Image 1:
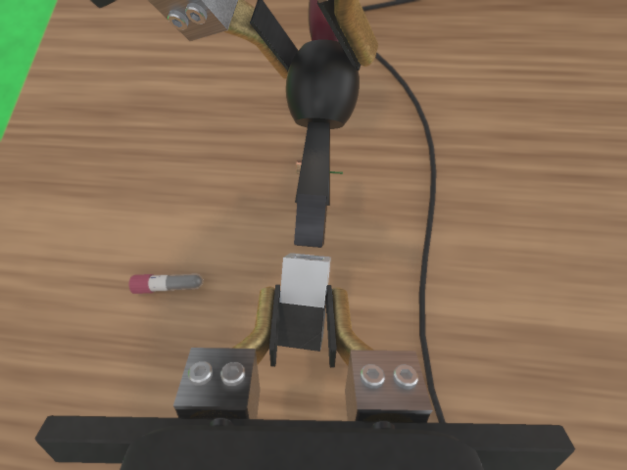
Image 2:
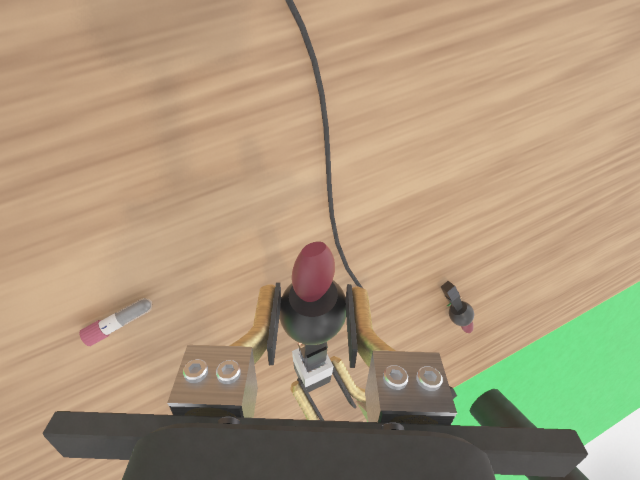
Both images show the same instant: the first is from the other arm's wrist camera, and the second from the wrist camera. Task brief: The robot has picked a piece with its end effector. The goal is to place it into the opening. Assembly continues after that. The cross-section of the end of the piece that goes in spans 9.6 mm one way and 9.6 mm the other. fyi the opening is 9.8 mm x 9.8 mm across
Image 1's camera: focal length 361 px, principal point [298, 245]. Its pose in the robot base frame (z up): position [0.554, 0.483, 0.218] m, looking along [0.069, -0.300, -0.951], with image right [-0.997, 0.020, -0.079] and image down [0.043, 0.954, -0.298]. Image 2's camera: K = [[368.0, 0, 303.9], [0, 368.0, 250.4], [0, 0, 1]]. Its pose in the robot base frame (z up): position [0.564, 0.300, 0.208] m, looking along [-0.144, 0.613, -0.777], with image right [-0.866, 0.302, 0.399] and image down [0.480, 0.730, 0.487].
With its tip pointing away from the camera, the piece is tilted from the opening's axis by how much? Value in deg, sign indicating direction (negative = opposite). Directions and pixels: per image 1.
0

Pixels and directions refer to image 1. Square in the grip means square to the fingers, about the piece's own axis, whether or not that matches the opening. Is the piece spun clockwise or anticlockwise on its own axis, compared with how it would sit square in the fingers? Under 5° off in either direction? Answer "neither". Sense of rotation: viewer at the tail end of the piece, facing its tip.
anticlockwise
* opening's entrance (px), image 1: [308, 257]
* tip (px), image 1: [309, 245]
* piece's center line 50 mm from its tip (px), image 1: [321, 97]
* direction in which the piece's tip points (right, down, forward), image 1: [-0.08, 0.99, 0.09]
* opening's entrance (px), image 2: [312, 358]
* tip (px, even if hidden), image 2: [312, 355]
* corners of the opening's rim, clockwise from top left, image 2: [299, 353], [317, 345], [326, 363], [307, 372]
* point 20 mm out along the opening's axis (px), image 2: [312, 344]
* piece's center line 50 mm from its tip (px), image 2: [313, 313]
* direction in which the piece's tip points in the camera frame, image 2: [0.01, 0.54, 0.84]
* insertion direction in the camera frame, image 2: [0.01, 0.55, 0.84]
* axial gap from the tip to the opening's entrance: 4.2 mm
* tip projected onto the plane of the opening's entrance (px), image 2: [312, 358]
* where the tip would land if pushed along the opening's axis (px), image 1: [308, 257]

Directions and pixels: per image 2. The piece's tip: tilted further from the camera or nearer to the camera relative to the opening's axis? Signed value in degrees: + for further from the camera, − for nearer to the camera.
0

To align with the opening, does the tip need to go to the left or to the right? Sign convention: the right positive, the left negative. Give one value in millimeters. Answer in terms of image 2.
0.0
